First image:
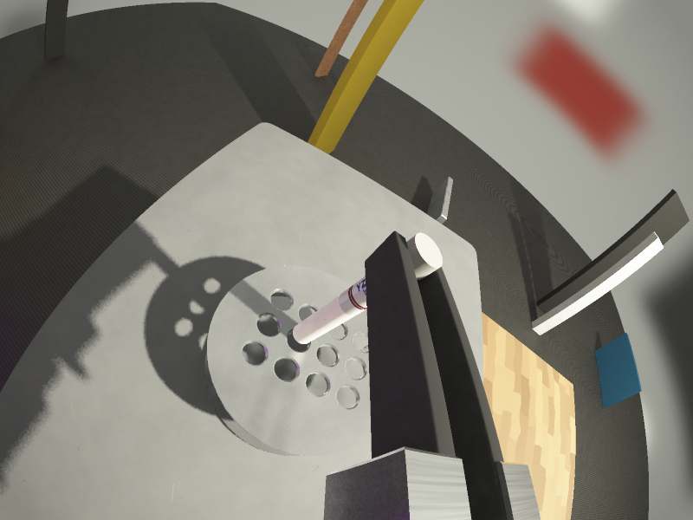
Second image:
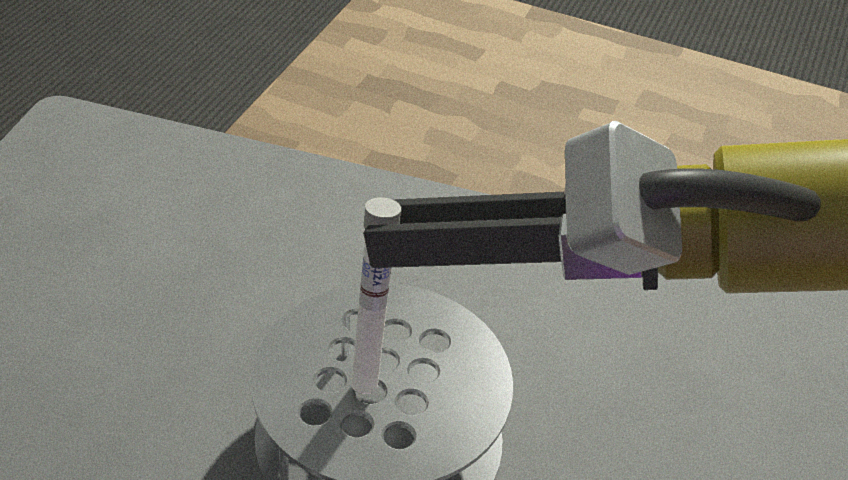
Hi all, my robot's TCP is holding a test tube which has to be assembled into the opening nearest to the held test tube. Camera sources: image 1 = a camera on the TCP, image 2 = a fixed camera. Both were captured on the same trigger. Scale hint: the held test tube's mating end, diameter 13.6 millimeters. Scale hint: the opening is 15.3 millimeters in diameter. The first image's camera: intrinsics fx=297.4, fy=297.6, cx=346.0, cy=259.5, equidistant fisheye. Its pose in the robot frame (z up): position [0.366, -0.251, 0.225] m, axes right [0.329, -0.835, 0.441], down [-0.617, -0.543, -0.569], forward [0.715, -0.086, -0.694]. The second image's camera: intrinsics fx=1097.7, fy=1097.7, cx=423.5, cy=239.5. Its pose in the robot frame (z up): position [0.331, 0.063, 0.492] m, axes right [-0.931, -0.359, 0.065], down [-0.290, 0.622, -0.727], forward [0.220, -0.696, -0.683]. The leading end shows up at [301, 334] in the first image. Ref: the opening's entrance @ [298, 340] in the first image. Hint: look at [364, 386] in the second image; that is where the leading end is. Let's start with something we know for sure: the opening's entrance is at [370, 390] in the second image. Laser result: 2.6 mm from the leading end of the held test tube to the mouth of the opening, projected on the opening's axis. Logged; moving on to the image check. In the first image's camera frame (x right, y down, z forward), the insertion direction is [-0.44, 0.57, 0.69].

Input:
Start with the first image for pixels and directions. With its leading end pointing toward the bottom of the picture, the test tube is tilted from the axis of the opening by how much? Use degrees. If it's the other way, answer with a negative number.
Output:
-3
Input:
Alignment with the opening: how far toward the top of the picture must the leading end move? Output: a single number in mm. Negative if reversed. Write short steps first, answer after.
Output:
Leading end at [301, 334], opening at [298, 340]
Gap along the axis ≈ 2.6 mm
Pushed straight in, it lands at [300, 336]
Its miss has a component of 4.6 px toward the top of the picture
Scale that way ≈ 1.38 px/mm
Offset = 4.6 / 1.38 = 3.3 mm
So: -3.3
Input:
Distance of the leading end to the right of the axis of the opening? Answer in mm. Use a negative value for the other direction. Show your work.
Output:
Leading end at [301, 334], opening at [298, 340]
Gap along the axis ≈ 2.6 mm
Pushed straight in, it lands at [300, 336]
Its miss has a component of 1.2 px to the right
Scale that way ≈ 1.48 px/mm
Offset = 1.2 / 1.48 = 0.8 mm
So: +0.8
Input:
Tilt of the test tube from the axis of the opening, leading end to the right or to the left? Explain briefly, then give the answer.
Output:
Leading end at [301, 334]
50 mm back along its center line: [345, 306]
If it were straight, that would be at [332, 298]
The difference has a component of 14.0 px to the right
At about 1.8 px/mm, that's 14.0 / 1.8 = 7.8 mm
Its rear end leans asin(7.8 / 50) = 9° that way, so its leading end points to the left
So: left
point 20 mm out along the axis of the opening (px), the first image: [309, 328]
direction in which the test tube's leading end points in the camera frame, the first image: [-0.58, 0.48, 0.66]
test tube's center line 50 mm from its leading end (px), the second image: [372, 308]
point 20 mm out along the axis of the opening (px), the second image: [371, 365]
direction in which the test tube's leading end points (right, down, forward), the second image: [-0.11, 0.82, 0.56]
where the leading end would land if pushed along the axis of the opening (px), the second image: [364, 389]
